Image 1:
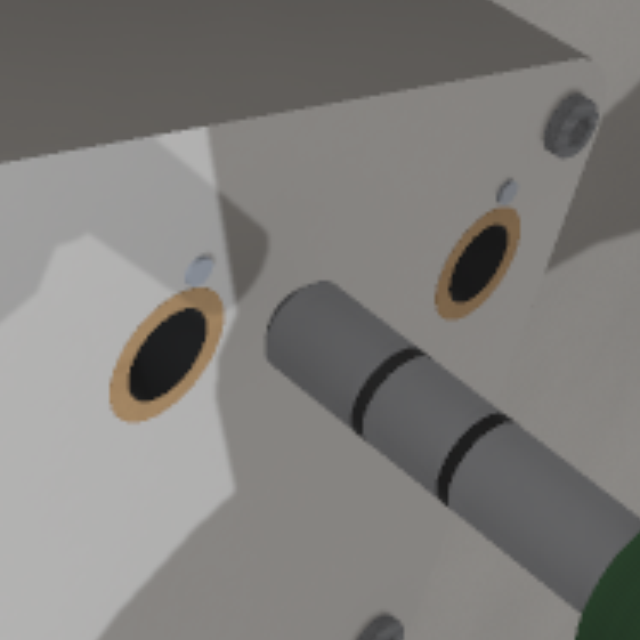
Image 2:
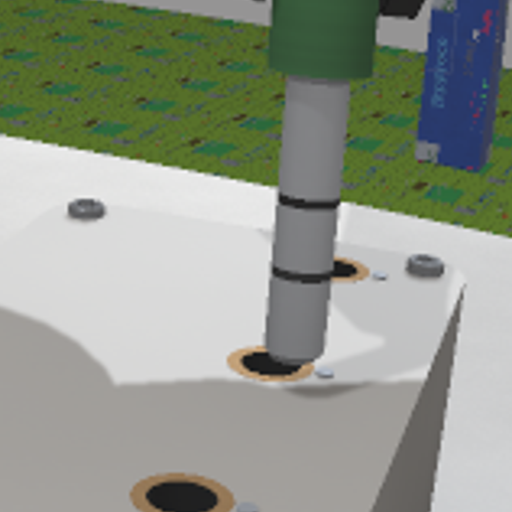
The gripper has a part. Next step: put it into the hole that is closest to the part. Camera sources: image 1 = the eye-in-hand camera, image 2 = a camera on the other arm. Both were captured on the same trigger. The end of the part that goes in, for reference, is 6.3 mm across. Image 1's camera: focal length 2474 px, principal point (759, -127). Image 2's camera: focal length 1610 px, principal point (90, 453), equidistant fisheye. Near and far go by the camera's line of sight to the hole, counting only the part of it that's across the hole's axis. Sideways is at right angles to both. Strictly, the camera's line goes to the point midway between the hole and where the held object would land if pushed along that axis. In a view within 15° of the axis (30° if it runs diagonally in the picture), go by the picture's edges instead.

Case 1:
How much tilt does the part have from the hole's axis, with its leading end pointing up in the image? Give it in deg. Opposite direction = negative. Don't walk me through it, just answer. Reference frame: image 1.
3
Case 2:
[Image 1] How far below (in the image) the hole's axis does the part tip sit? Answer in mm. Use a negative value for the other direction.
-6.3
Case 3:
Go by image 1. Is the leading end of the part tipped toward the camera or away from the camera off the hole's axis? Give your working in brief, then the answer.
Leading end at (293, 316)
20 mm back along its center line: (515, 491)
If it were straight, that would be at (532, 479)
The difference has a component of 7.0 px toward the camera
At about 6.5 px/mm, that's 7.0 / 6.5 = 1.1 mm
Its rear end leans asin(1.1 / 20) = 3° that way, so its leading end points away from the camera
=> Away
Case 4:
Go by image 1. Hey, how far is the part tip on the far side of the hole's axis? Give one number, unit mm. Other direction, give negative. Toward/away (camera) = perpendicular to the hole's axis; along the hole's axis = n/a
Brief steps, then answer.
Image 1: leading end at (293, 316), hole at (167, 354)
Image 2: leading end at (293, 357), hole at (270, 364)
Let g be the gap along the axis, d the offset away from image 1's camera, and s the offset downward in image 1
s ≈ -6.3 mm
In image 1 it looks 4.9 mm out along the axis: 0.86 g + 0.52 d + 0.01 s = 4.9
In image 2 it looks 0.9 mm out along the axis: 0.92 g - 0.29 d + 0.27 s = 0.9
Solving: g = 3.8 mm, d = 3.2 mm
=> 3.2
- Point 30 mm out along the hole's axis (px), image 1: (533, 615)
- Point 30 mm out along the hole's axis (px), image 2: (295, 94)
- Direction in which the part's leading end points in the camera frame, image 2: [-0.05, 0.92, 0.38]
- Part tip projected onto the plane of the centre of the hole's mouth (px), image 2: (289, 391)
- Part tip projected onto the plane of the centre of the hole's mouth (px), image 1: (250, 287)
